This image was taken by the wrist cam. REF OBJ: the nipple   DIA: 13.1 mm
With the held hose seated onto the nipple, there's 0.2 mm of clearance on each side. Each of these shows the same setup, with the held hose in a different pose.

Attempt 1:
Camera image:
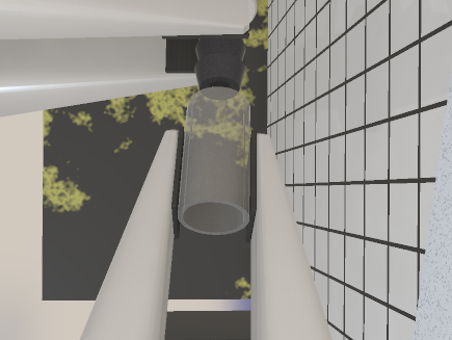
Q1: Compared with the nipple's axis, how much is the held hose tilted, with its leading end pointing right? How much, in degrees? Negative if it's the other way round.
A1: 1

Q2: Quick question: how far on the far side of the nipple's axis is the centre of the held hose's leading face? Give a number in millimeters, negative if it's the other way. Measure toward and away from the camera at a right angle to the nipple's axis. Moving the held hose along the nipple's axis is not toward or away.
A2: 1.5

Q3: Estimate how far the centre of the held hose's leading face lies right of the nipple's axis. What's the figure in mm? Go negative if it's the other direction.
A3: -0.1

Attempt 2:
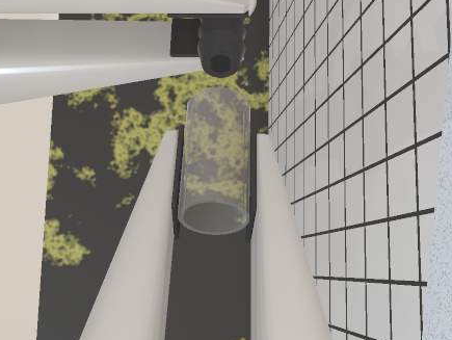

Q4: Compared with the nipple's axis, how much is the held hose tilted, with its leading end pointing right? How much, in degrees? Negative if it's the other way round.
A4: 0

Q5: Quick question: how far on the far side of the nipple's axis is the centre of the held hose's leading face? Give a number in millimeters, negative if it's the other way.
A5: 0.0

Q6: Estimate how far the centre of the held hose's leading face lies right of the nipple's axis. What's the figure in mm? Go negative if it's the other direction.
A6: 0.0

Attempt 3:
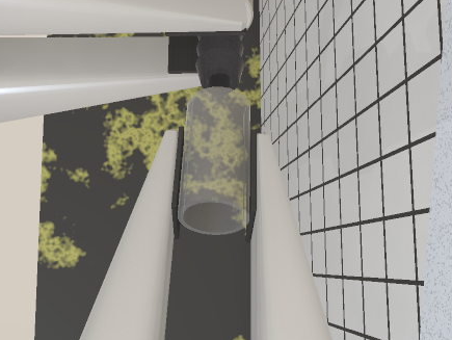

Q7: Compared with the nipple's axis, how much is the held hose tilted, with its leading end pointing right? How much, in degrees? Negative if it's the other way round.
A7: 2

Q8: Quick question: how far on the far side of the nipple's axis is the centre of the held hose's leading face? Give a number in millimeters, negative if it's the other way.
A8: -2.9

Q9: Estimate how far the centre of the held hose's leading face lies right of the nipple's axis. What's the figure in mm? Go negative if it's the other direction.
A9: -0.2

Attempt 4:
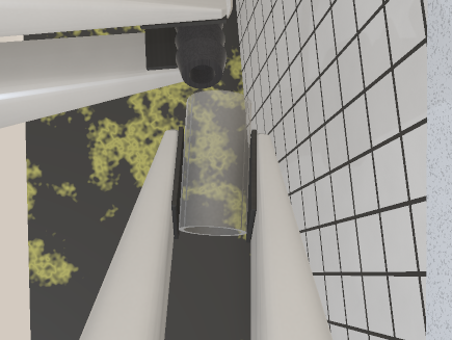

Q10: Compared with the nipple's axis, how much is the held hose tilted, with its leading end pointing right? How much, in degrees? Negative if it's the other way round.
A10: 7

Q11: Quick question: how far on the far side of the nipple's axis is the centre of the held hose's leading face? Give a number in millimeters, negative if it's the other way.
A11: 2.1

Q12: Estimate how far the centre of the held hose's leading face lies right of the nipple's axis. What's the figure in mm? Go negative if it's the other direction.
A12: 3.7

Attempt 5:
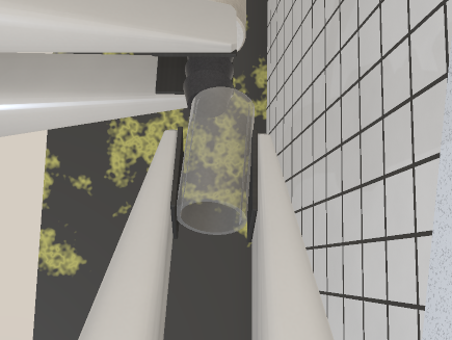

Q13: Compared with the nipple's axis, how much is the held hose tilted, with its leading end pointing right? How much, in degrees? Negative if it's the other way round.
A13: 3

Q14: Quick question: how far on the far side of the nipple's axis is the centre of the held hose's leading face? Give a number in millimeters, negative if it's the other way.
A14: -1.1

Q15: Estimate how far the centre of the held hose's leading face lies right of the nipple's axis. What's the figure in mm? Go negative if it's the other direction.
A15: 4.1

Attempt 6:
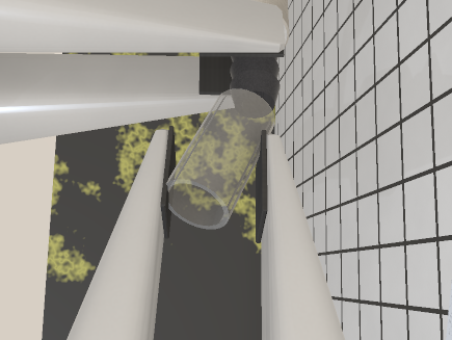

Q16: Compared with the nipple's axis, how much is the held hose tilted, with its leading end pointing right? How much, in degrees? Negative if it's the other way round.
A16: 19

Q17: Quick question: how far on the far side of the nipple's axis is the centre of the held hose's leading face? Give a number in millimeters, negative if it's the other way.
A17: 0.0

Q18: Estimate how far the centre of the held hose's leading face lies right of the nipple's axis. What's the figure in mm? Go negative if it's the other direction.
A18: -2.4

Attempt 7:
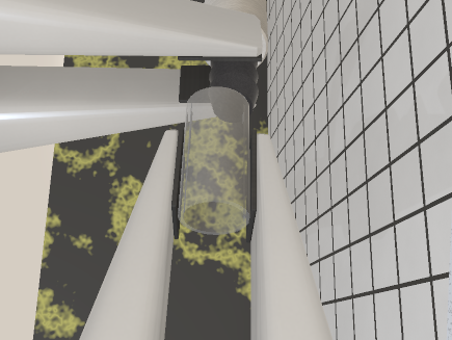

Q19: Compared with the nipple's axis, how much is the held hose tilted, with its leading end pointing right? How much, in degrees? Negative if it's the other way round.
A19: 0

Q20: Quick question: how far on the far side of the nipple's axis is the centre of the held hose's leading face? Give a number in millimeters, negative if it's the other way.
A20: -0.9

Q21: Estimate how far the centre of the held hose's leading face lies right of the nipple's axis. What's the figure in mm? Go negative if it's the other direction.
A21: -3.8

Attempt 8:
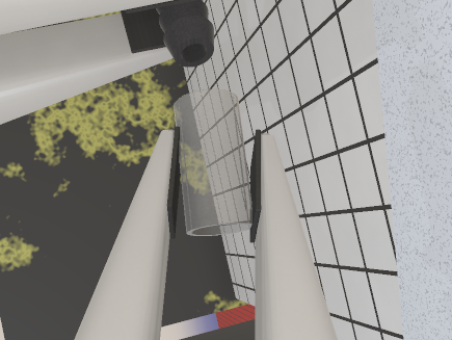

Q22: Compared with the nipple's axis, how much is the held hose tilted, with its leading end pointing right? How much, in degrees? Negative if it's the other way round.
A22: 9

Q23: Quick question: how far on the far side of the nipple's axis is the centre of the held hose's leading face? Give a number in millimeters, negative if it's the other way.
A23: 4.6
